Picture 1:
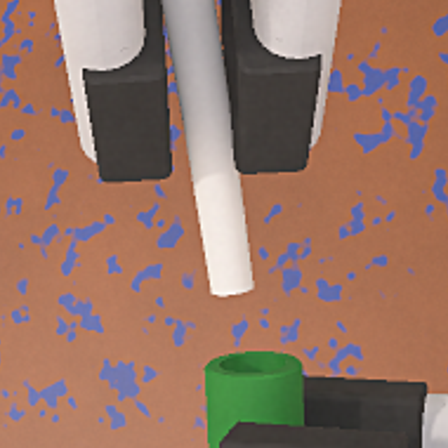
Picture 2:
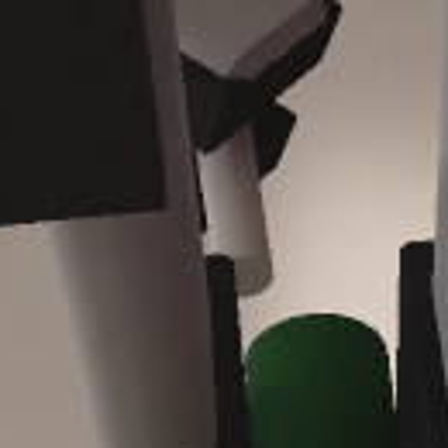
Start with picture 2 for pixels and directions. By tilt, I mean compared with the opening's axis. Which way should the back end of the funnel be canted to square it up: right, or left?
It should be canted right.

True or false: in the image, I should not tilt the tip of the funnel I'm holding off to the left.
False

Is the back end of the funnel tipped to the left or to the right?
left

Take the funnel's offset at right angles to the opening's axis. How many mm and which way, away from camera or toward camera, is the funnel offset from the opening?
0.6 mm away from the camera.

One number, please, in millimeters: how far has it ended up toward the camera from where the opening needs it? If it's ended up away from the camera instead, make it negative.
-0.6 mm

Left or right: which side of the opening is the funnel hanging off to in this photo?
left

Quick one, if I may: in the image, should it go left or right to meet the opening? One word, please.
right

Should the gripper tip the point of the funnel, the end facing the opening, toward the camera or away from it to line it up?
Away from it

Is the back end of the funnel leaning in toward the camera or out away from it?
away
